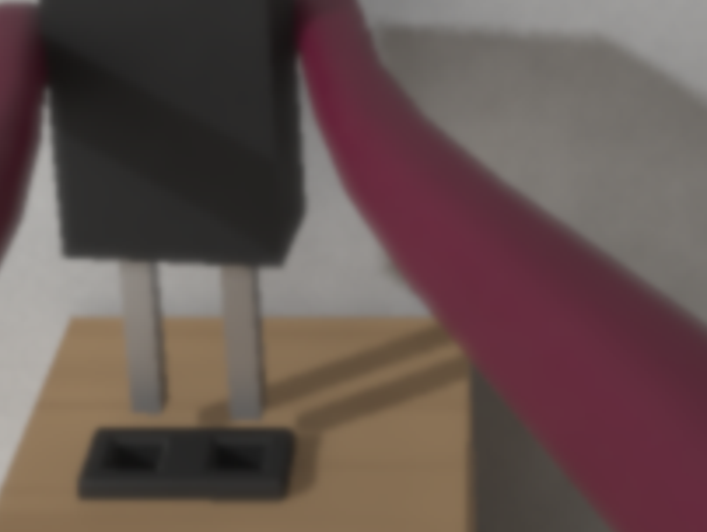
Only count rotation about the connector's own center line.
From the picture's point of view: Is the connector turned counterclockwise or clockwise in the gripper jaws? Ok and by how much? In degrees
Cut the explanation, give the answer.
clockwise, 16°
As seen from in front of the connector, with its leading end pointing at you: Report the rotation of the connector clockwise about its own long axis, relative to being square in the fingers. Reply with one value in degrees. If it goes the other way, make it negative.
-16
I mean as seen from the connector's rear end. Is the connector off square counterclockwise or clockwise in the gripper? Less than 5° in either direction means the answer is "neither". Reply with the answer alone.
clockwise
